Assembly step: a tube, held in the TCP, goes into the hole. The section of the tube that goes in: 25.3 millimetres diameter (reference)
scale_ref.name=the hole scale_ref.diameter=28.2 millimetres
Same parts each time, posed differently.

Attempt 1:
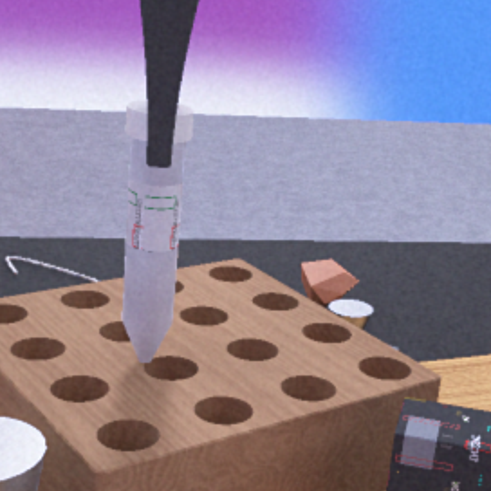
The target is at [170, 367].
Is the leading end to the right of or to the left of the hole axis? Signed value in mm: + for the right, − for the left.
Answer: -13.2

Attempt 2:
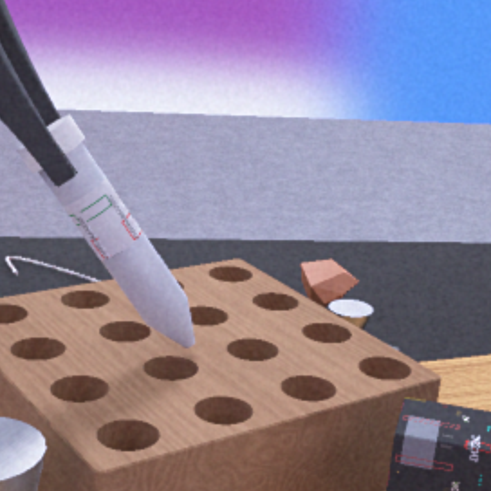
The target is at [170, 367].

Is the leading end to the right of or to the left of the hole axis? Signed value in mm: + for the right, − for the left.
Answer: 9.6

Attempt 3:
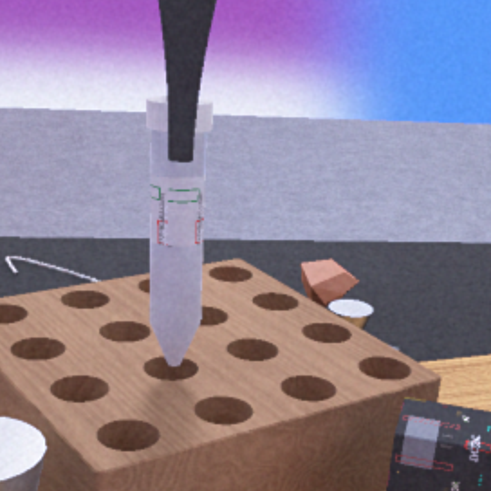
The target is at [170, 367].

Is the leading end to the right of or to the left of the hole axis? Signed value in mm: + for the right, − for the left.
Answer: 1.6

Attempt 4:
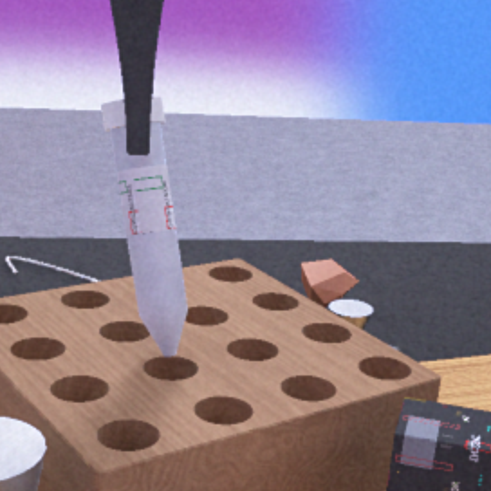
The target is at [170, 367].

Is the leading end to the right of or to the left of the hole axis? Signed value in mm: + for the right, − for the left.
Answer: -0.5

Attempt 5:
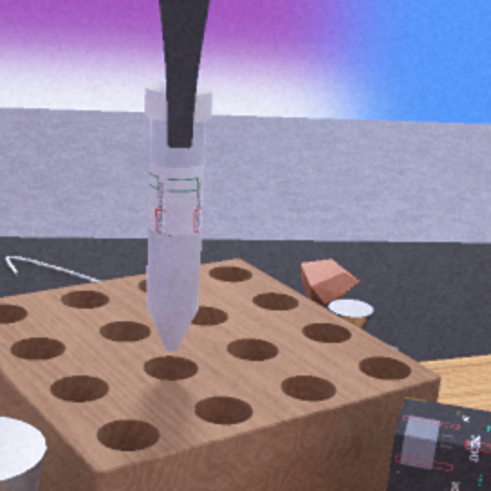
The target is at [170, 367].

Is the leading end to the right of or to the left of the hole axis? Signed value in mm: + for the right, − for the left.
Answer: 0.0
